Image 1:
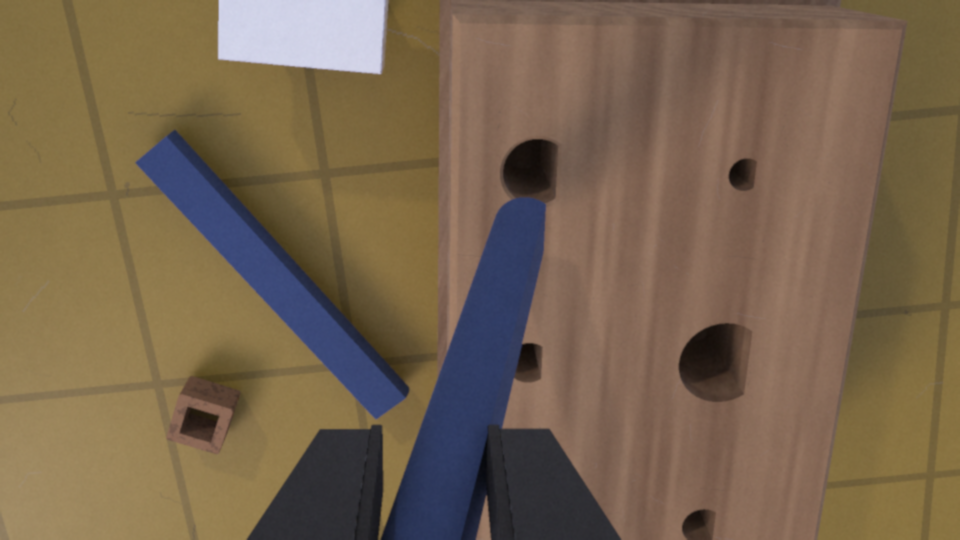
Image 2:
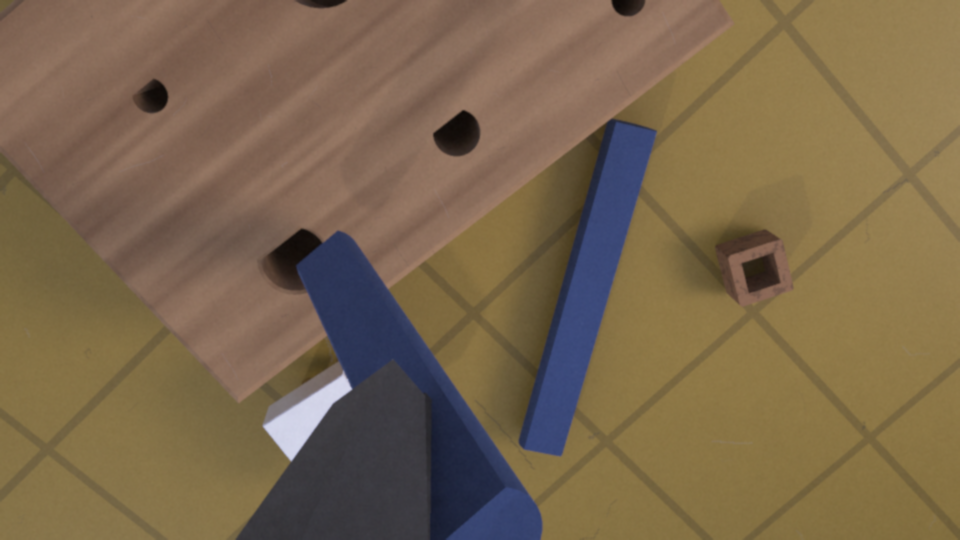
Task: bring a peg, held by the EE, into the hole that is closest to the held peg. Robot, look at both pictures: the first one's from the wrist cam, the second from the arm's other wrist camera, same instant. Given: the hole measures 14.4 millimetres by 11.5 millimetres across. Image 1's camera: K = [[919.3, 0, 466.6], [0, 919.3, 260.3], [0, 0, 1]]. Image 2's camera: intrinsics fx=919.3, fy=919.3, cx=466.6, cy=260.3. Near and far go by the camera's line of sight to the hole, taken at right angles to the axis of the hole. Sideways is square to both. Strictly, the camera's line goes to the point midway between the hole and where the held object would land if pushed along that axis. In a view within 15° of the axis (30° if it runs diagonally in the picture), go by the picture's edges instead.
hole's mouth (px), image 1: x=537, y=172
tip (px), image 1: x=526, y=226
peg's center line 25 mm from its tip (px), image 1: x=508, y=288
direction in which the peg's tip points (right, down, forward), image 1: [0.18, -0.48, 0.86]
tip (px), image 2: x=329, y=260
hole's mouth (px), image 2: x=293, y=260
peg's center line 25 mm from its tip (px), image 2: x=354, y=305
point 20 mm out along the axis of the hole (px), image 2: x=282, y=287
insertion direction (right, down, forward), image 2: [-0.06, -0.27, 0.96]
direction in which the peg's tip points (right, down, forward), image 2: [-0.32, -0.32, 0.89]
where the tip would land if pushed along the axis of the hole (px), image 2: x=333, y=246
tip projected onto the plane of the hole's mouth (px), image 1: x=521, y=211
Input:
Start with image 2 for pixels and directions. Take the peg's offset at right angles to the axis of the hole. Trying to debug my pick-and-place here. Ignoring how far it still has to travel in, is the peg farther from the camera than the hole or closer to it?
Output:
Closer
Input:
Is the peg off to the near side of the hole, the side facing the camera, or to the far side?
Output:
near
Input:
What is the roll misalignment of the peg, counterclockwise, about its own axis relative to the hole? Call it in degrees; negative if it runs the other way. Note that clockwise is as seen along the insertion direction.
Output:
0
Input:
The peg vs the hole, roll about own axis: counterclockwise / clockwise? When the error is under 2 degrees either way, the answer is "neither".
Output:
neither
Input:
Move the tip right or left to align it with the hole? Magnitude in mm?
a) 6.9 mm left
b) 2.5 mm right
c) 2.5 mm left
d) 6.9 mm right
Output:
a
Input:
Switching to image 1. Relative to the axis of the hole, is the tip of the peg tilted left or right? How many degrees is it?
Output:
15 degrees right
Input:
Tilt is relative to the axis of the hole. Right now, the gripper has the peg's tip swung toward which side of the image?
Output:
Right
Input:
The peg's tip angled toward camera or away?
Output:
toward
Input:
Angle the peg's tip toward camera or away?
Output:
away
